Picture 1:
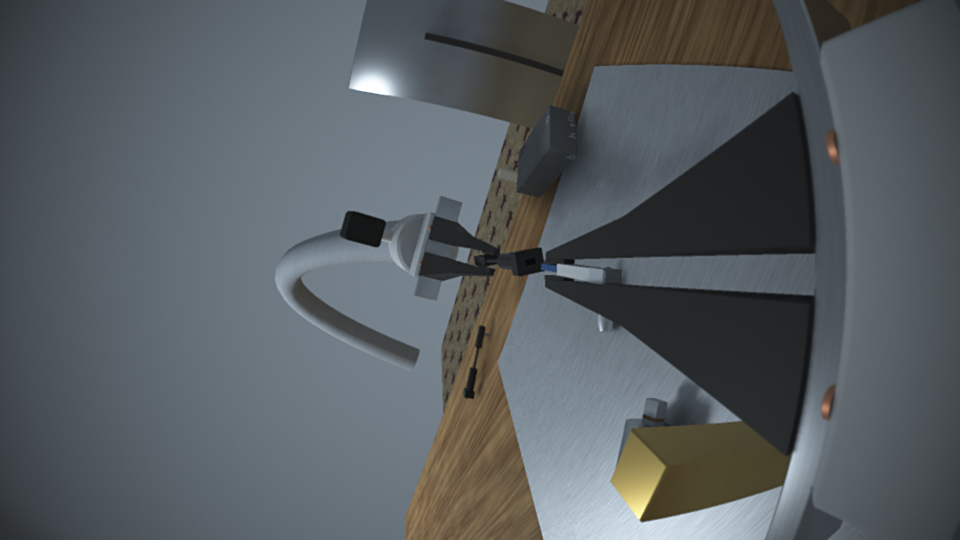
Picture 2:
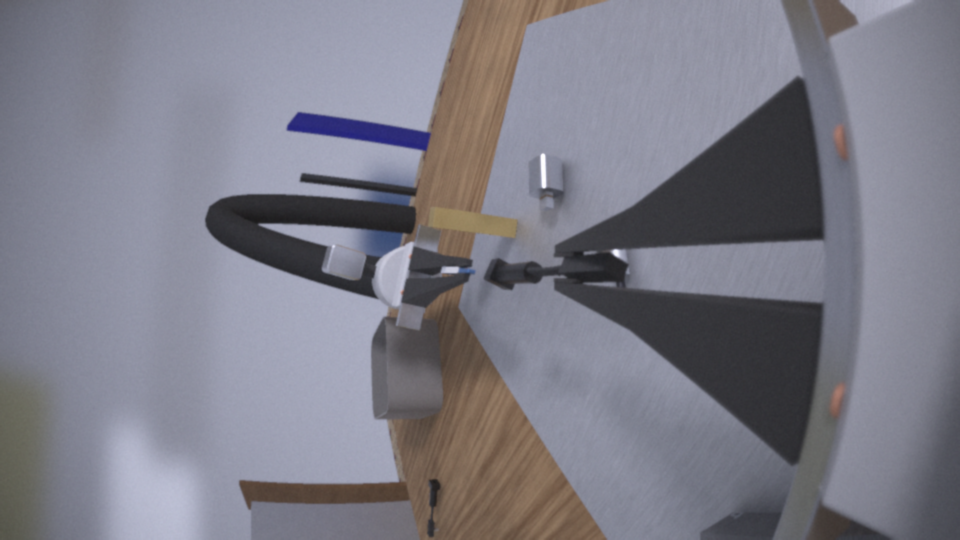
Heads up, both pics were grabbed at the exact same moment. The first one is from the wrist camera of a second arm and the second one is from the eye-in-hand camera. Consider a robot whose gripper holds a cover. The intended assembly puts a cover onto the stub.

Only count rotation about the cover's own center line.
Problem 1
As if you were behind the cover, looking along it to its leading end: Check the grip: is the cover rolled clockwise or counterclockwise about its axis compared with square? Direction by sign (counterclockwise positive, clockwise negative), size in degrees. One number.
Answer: -25.3
